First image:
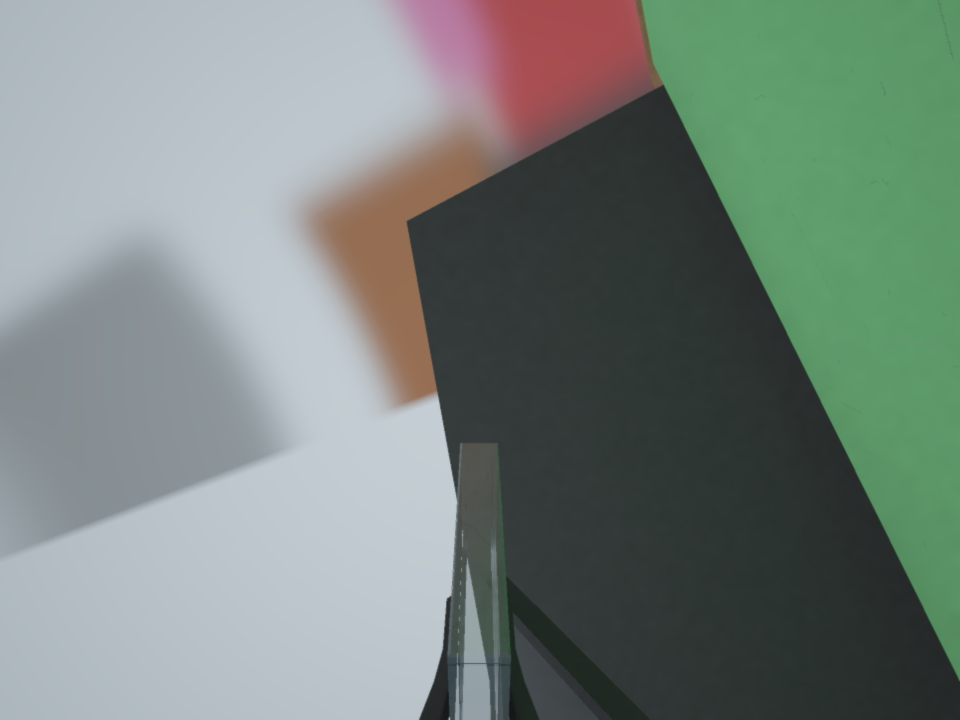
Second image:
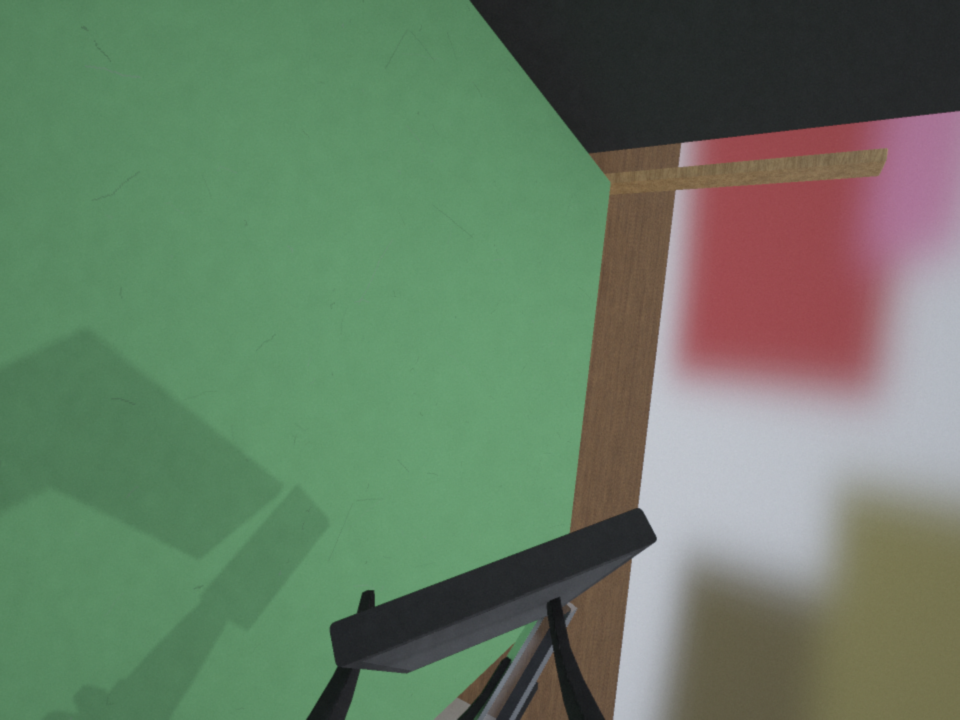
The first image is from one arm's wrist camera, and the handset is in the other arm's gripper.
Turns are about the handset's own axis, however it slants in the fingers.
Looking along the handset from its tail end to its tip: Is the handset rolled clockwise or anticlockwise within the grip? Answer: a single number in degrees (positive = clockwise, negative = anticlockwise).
-21
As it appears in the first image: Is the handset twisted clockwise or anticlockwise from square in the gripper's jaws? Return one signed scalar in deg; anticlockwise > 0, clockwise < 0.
-21
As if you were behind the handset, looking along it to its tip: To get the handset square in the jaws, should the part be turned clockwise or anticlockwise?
Clockwise
